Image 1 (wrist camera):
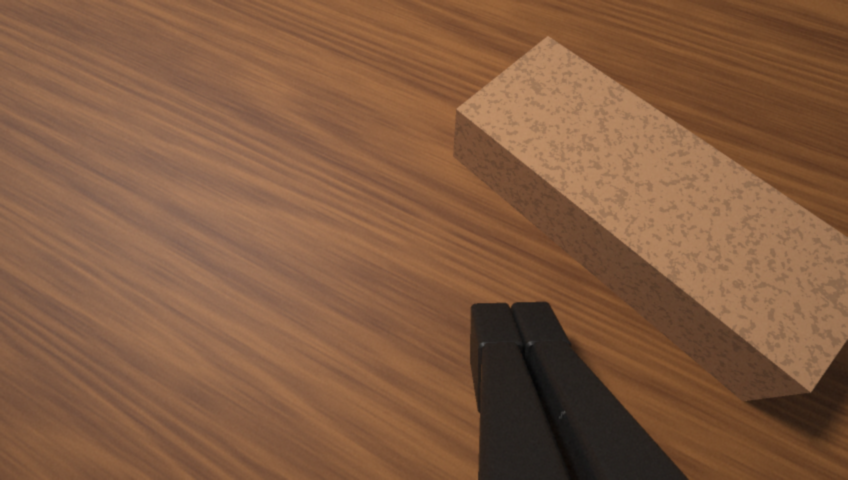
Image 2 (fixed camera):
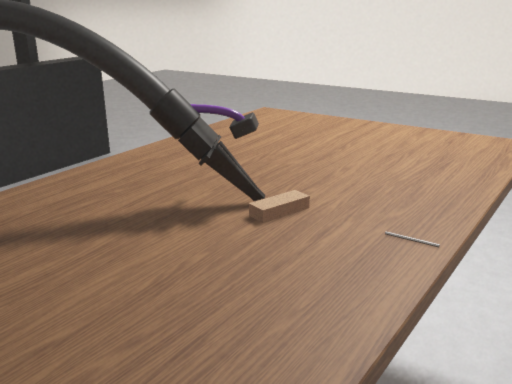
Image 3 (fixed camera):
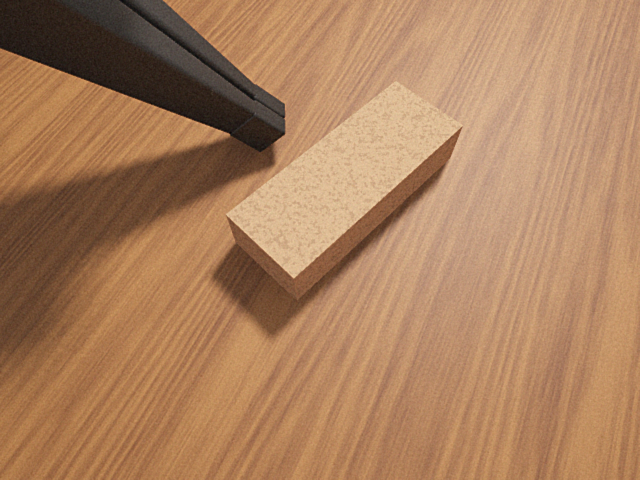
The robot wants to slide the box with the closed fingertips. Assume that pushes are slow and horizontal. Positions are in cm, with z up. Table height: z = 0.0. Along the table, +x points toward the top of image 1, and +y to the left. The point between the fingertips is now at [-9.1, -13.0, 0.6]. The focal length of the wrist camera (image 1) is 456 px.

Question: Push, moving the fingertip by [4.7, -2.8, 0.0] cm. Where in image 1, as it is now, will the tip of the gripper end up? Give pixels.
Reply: [596, 167]

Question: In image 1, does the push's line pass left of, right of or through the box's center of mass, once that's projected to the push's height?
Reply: Left of it

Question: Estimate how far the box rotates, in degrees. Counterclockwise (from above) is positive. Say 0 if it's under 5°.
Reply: -34

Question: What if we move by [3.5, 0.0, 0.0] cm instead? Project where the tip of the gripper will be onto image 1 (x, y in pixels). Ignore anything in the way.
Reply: [499, 207]

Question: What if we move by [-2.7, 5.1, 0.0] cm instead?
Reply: [285, 455]

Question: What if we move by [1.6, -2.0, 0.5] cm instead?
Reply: [588, 267]
